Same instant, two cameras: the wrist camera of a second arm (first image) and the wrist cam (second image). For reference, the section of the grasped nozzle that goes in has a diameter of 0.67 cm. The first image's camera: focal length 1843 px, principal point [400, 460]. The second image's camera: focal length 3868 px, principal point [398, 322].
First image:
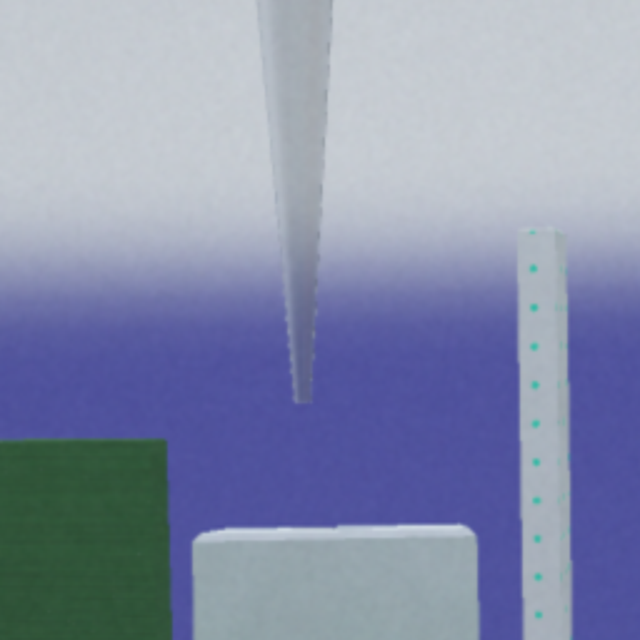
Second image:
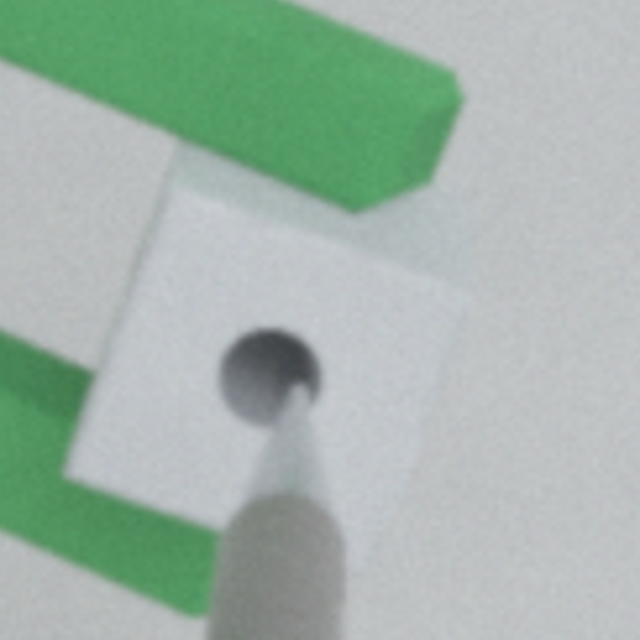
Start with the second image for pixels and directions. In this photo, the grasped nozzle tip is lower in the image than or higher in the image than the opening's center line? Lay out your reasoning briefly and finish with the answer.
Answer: Tip at [297, 394], opening at [269, 378]
Gap along the axis ≈ 10.6 mm
Pushed straight in, it lands at [301, 355]
Its miss has a component of 22.3 px toward the top of the picture
Scale that way ≈ 14.32 px/mm
Offset = 22.3 / 14.32 = 1.6 mm
Answer: higher

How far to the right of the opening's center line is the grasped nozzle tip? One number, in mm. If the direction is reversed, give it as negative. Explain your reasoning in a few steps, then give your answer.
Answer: Tip at [297, 394], opening at [269, 378]
Gap along the axis ≈ 10.6 mm
Pushed straight in, it lands at [301, 355]
Its miss has a component of 31.5 px to the right
Scale that way ≈ 14.87 px/mm
Offset = 31.5 / 14.87 = 2.1 mm
Answer: +2.1
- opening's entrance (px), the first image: [331, 529]
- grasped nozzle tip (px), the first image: [302, 402]
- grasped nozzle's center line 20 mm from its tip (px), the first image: [297, 162]
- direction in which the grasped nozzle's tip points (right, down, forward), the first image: [0.02, 1.00, -0.02]
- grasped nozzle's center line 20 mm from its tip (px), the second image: [289, 476]
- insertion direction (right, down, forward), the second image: [0.00, -0.23, 0.97]
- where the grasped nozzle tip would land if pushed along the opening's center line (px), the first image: [305, 529]
